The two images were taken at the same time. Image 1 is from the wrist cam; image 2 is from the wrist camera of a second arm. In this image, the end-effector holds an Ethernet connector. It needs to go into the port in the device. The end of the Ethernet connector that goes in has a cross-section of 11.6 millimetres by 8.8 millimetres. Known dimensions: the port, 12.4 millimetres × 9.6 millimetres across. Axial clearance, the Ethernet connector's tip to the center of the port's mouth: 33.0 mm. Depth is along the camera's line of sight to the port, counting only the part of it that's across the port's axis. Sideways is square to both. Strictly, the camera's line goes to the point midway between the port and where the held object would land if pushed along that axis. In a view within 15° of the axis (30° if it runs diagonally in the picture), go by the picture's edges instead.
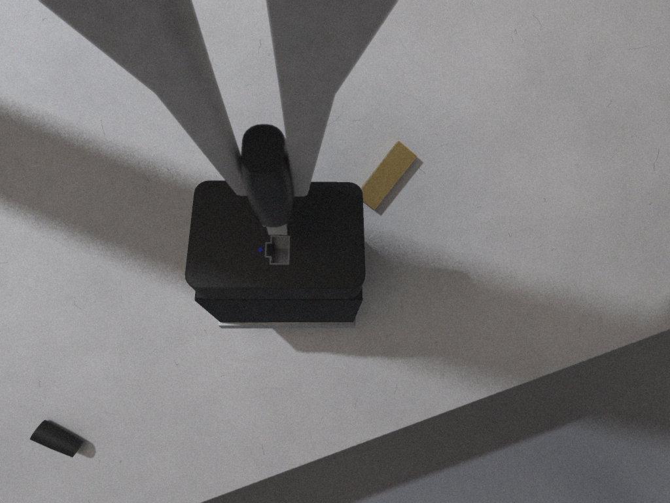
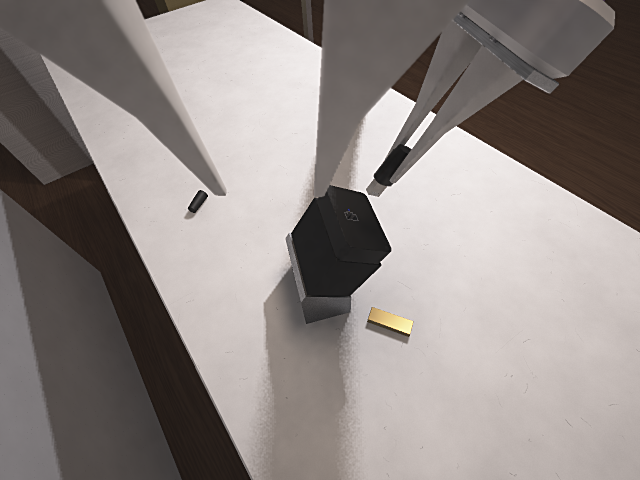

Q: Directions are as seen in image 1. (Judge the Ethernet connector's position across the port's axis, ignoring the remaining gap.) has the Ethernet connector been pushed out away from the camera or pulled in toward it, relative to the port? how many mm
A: pulled in toward the camera, 0.8 mm

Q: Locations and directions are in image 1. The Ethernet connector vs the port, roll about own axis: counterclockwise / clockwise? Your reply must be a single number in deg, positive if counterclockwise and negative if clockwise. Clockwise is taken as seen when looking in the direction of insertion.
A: 0

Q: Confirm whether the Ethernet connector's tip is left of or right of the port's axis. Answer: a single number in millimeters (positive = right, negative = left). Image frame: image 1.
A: +2.0

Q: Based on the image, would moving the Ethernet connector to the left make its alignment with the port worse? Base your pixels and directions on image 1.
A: No

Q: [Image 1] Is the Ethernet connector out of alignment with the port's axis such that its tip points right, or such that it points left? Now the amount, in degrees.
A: 0 degrees
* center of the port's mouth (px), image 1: (279, 249)
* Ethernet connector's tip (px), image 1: (278, 220)
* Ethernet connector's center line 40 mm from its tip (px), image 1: (266, 163)
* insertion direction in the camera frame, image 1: [-0.04, 0.33, 0.94]
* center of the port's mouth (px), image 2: (351, 216)
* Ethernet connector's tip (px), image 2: (372, 193)
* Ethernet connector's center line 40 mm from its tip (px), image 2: (401, 157)
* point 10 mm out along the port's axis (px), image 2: (357, 209)
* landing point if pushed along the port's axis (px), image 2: (351, 218)
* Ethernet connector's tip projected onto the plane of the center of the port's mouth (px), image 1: (284, 250)
